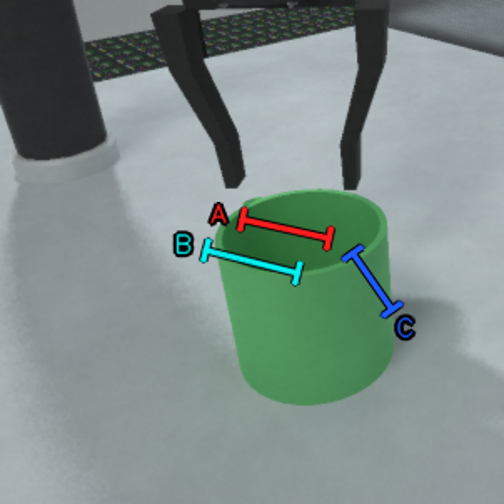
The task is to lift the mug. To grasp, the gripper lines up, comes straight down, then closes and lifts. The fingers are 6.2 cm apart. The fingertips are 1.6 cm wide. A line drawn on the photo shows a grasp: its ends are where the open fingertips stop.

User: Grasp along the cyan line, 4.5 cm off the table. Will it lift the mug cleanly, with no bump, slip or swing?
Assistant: Yes.
